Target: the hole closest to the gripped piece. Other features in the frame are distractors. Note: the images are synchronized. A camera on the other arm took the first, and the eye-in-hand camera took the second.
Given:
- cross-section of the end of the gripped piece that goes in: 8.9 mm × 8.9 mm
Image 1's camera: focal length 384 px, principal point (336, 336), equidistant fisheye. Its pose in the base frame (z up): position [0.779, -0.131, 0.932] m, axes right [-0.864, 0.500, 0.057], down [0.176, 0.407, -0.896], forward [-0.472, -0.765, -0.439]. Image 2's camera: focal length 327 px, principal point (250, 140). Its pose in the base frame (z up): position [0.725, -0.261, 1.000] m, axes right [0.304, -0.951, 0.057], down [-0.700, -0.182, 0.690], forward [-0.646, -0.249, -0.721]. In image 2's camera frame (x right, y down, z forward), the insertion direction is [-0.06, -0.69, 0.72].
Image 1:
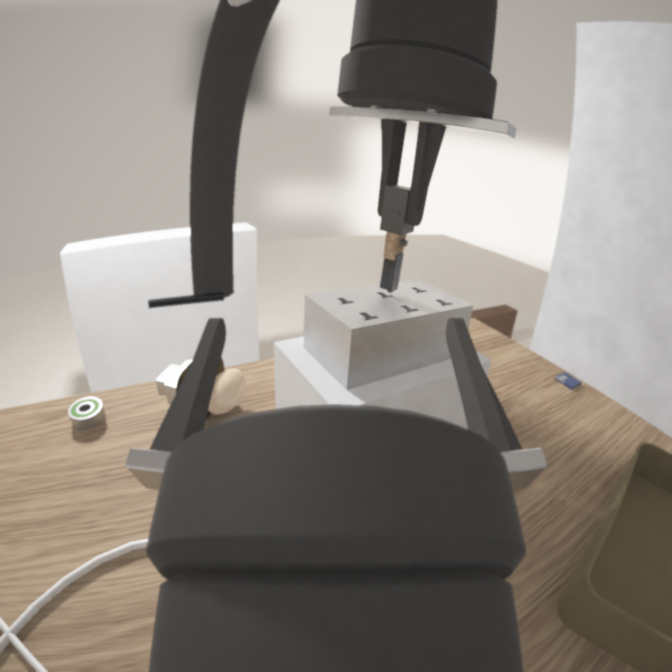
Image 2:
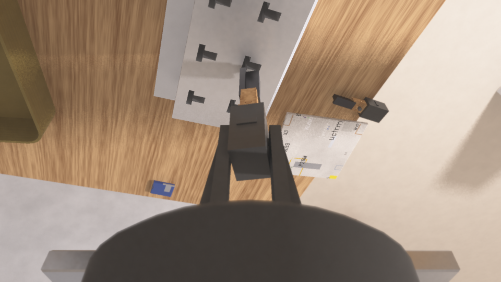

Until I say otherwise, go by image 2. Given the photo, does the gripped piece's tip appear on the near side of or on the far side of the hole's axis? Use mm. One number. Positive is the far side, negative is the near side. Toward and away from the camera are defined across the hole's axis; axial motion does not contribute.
3
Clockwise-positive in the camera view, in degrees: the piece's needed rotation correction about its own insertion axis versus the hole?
27°
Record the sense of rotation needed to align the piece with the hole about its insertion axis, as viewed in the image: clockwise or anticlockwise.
clockwise
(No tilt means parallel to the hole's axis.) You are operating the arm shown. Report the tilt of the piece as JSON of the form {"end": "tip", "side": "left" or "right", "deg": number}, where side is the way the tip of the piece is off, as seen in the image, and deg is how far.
{"end": "tip", "side": "right", "deg": 3}
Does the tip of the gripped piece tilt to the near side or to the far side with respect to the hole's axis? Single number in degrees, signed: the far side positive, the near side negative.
0
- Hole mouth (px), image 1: (383, 294)
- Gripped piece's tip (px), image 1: (387, 289)
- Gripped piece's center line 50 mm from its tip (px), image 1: (401, 204)
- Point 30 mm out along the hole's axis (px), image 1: (388, 244)
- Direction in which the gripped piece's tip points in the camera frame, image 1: [-0.10, 0.88, 0.47]
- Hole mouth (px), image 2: (251, 66)
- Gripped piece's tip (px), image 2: (250, 74)
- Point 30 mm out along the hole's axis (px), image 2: (255, 102)
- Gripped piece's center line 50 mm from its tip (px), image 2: (250, 146)
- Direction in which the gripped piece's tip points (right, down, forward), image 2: [0.00, -0.70, 0.72]
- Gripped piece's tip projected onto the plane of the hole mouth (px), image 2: (250, 70)
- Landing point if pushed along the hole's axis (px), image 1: (387, 294)
